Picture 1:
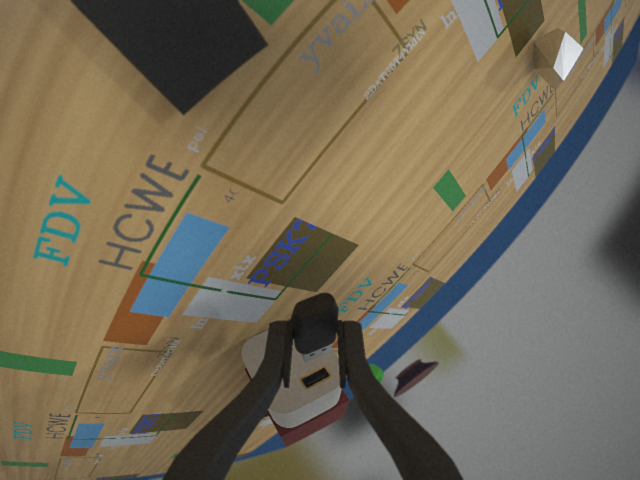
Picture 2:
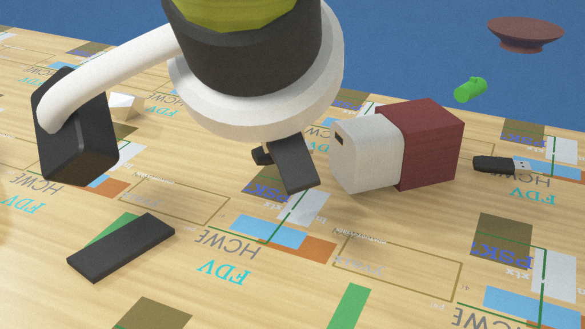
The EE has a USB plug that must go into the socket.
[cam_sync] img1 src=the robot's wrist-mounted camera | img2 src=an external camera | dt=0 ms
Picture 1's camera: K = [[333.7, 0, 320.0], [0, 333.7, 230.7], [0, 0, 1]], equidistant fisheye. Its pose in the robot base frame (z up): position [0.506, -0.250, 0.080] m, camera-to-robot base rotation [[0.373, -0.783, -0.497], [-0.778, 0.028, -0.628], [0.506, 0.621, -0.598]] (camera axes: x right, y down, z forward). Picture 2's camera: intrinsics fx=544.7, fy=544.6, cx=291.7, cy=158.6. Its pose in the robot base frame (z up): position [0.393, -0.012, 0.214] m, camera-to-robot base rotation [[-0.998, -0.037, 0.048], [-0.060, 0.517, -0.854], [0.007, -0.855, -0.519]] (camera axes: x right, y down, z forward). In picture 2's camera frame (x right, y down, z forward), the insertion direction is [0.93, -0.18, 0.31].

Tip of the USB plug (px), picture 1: (316, 353)
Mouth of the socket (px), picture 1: (315, 377)
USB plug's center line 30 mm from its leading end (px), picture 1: (315, 319)
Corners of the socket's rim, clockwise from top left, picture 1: (301, 379), (324, 367), (330, 375), (306, 388)
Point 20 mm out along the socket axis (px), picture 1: (315, 361)
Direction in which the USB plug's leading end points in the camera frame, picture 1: [0.00, 0.69, 0.72]
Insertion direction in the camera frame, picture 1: [-0.02, 0.70, 0.71]
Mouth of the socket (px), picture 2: (338, 138)
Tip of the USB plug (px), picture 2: (310, 146)
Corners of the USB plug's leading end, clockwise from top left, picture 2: (306, 138), (313, 148), (313, 154), (306, 144)
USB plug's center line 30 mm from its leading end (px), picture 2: (268, 154)
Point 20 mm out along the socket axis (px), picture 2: (311, 143)
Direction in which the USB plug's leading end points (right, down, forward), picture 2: [0.93, -0.19, 0.33]
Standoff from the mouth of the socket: 20 mm
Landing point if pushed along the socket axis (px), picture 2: (337, 141)
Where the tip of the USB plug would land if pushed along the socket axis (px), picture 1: (315, 369)
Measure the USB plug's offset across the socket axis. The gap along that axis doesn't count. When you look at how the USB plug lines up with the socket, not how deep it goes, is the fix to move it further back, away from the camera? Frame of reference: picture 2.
No
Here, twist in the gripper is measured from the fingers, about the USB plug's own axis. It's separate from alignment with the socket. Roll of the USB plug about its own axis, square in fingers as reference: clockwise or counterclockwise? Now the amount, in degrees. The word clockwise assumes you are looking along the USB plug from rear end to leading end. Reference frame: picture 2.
Counterclockwise, 25.4°
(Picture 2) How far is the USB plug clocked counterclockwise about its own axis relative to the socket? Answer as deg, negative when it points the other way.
-5.0
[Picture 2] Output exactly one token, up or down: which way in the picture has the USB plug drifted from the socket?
down
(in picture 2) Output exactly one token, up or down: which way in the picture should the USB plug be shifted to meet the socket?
up
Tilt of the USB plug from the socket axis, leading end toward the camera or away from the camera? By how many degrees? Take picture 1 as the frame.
Away, 0.6°
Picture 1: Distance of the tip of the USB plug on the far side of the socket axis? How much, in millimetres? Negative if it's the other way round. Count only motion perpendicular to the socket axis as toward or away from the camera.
4
